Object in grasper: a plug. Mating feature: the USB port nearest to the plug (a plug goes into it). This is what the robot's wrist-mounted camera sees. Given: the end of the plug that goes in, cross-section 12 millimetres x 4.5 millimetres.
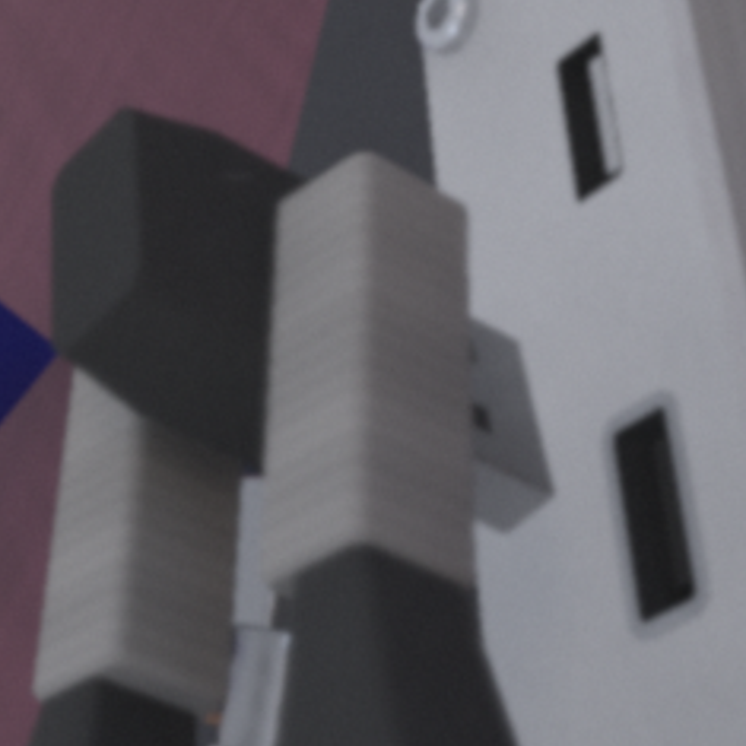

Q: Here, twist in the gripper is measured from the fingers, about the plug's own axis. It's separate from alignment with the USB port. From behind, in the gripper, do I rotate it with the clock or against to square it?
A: with
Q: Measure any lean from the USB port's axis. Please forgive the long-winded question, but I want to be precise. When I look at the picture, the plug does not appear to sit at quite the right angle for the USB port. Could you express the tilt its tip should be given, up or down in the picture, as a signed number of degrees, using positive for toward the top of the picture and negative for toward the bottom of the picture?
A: +7°
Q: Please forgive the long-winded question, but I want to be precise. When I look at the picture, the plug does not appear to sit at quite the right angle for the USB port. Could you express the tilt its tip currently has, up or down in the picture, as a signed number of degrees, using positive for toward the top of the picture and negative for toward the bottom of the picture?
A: -7°
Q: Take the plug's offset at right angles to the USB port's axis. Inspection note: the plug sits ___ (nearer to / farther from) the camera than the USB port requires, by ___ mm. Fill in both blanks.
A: Farther from, 1 mm
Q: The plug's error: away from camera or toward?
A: Away from the camera.
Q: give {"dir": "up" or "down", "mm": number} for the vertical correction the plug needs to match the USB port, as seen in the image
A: {"dir": "down", "mm": 2}
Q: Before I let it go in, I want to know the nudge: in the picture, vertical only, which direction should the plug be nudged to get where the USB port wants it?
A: Down
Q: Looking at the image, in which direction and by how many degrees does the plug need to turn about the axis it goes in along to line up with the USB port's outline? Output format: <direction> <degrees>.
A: clockwise 12
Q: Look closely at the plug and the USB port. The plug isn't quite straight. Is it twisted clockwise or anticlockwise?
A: anticlockwise
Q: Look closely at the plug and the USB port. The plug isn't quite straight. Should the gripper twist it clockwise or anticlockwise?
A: clockwise
